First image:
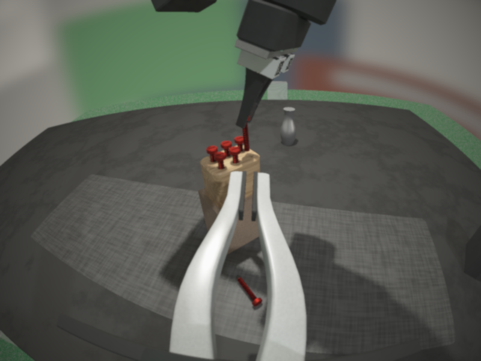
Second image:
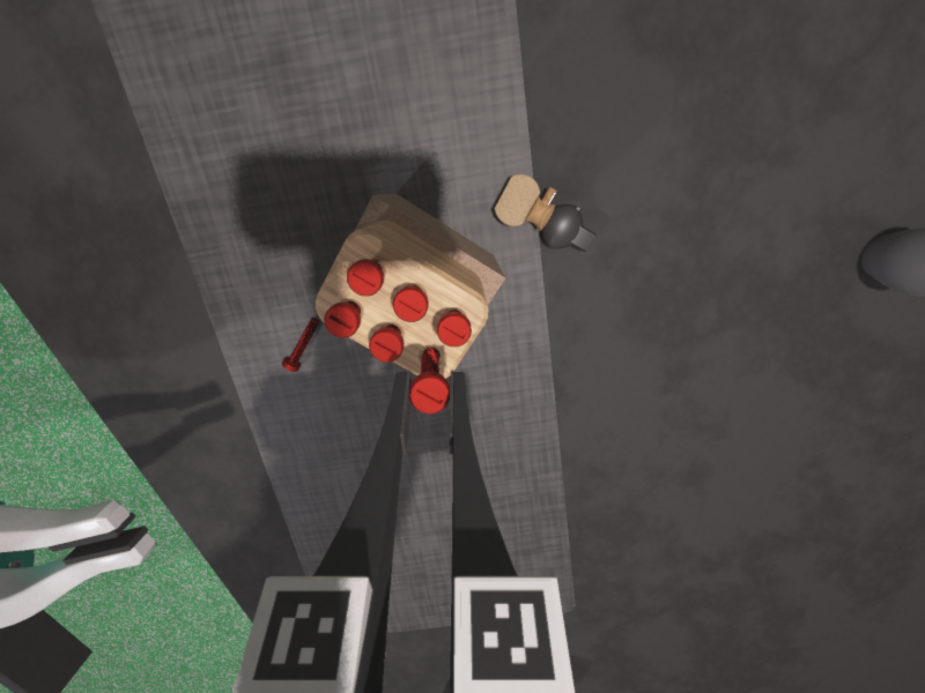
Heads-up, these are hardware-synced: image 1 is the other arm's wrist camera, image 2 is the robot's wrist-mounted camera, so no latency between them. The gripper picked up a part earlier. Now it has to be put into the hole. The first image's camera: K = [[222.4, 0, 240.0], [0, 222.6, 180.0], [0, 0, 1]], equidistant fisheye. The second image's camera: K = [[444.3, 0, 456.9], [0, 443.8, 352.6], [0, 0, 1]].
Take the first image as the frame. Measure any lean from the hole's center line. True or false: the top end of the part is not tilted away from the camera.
False
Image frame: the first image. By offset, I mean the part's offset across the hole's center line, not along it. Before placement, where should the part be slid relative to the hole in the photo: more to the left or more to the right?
It should be slid more to the right.
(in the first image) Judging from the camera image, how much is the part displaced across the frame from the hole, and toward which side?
2.1 mm toward the left
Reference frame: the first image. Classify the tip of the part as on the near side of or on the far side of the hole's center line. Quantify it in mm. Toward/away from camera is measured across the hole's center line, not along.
0.9 mm to the far side
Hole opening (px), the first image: (249, 155)
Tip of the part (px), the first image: (247, 150)
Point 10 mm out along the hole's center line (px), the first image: (248, 147)
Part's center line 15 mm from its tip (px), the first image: (245, 136)
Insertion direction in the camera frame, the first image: [0.06, 0.80, 0.60]
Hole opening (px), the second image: (431, 356)
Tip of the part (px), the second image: (430, 356)
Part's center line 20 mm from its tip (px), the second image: (429, 375)
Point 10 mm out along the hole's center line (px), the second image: (429, 366)
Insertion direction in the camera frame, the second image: [0.00, -0.35, 0.94]
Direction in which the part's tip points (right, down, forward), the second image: [-0.06, -0.29, 0.96]
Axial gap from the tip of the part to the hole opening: 5.6 mm
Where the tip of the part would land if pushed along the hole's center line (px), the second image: (430, 350)
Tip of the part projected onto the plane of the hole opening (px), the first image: (247, 155)
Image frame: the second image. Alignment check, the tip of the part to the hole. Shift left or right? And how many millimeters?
0.4 mm right
